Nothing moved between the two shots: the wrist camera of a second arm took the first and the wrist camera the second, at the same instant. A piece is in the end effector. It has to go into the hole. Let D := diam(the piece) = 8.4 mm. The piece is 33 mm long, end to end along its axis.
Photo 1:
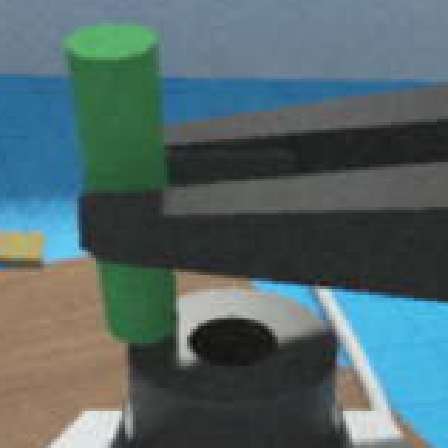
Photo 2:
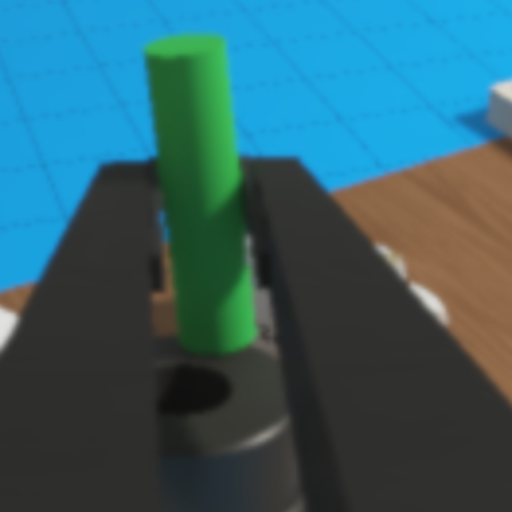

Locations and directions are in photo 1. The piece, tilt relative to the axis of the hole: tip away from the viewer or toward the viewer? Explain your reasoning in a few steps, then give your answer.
If it were straight, the piece would be seen about 57° from end-on
It's seen about 52° from end-on
Its tail end leans 57 - 52 = 5° toward the viewer, so its tip points away from the viewer
Answer: away
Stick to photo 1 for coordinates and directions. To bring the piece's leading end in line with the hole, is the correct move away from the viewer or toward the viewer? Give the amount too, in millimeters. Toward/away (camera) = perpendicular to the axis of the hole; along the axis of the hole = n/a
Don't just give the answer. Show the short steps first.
Photo 1: tip at (142, 321), hole at (232, 340)
Photo 2: tip at (217, 335), hole at (182, 389)
Let g be the gap along the axis, d the offset away from photo 1's camera, and s the offset to the right in photo 1
s ≈ -10.2 mm
In photo 1 it looks 2.3 mm out along the axis: 0.83 g + 0.56 d + 0.03 s = 2.3
In photo 2 it looks 3.8 mm across the axis (right is positive): 1.0 d = 3.8
Solving: g = 0.6 mm, d = 3.8 mm
Answer: toward, 3.8 mm
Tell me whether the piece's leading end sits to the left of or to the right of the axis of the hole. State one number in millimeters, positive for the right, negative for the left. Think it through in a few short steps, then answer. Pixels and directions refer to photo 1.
Tip at (142, 321), hole at (232, 340)
Gap along the axis ≈ 0.6 mm
Pushed straight in, it lands at (142, 325)
Its miss has a component of 88.7 px to the left
Scale that way ≈ 8.72 px/mm
Offset = 88.7 / 8.72 = 10.2 mm
Answer: -10.2
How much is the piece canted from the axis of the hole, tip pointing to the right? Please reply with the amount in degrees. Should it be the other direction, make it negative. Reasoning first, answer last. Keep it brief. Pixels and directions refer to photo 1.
Tip at (142, 321)
30 mm back along its center line: (114, 70)
If it were straight, that would be at (123, 59)
The difference has a component of 7.9 px to the left
At about 10.58 px/mm, that's 7.9 / 10.58 = 0.7 mm
Its tail end leans asin(0.7 / 30) = 1° that way, so its tip points to the right
Answer: +1
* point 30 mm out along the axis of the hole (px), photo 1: (231, 75)
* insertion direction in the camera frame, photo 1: [0.00, 0.81, 0.58]
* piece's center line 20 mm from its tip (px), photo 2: (198, 163)
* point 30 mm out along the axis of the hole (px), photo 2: (178, 110)
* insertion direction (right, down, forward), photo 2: [0.03, 0.94, 0.35]
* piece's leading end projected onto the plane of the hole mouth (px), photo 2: (217, 340)
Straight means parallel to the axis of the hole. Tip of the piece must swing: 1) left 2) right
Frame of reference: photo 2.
1
